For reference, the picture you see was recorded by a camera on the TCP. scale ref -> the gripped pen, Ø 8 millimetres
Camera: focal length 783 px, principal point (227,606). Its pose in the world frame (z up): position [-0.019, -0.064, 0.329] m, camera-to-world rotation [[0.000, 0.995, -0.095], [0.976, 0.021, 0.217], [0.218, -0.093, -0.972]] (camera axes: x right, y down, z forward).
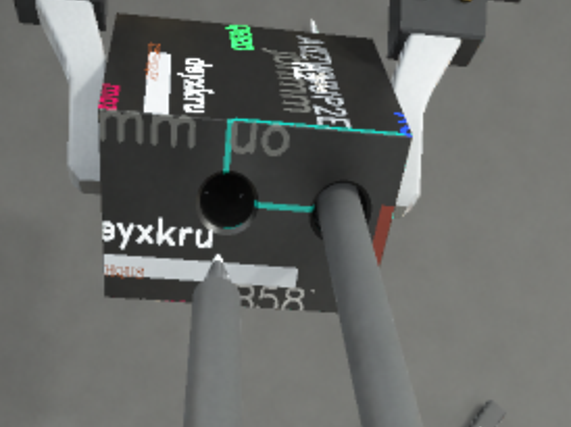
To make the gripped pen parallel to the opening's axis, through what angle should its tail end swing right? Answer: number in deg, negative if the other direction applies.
2

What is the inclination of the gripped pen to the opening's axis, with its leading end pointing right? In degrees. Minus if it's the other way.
2

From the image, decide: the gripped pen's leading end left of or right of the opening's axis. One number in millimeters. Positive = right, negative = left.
-2

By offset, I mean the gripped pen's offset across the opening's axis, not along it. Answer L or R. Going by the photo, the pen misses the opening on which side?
L

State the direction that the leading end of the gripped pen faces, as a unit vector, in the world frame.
[-0.80, 0.14, -0.59]

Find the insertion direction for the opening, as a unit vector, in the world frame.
[-0.84, 0.09, -0.53]

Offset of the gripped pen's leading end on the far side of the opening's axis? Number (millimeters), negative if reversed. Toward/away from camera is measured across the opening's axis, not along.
4

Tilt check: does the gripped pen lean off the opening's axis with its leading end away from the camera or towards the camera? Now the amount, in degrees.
4 degrees away

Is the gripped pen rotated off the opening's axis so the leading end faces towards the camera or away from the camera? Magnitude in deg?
4 degrees away

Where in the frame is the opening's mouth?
(227,203)

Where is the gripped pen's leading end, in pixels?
(218,256)

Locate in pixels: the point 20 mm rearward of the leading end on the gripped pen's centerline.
(216,310)

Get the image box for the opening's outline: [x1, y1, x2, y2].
[199, 175, 254, 231]

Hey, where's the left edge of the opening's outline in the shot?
(199,205)

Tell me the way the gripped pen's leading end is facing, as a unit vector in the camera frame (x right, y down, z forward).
[0.01, -0.74, 0.68]

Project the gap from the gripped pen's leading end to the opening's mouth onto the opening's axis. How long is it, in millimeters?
11 mm

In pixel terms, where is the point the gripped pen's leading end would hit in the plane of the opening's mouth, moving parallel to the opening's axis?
(217,228)

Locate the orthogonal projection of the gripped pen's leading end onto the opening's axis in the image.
(228,232)
